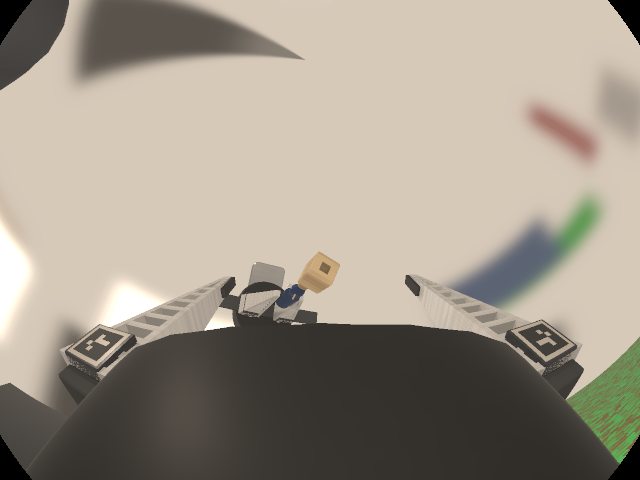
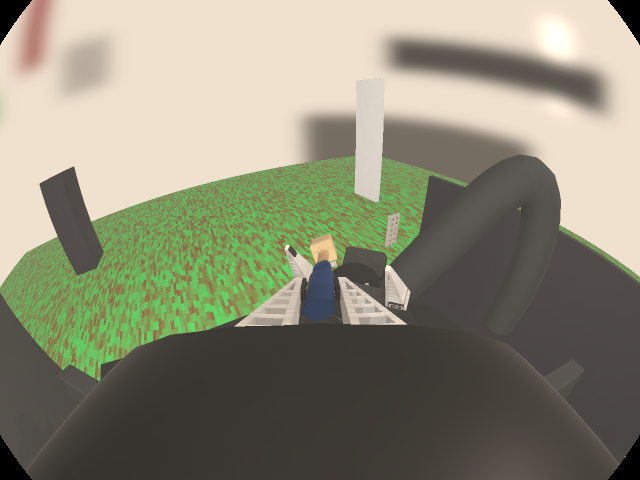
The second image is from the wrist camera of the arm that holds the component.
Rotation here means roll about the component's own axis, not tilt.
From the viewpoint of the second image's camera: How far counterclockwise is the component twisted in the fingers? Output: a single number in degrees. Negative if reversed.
20

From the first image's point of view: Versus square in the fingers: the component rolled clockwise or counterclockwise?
Clockwise

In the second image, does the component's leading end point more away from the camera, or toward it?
Away
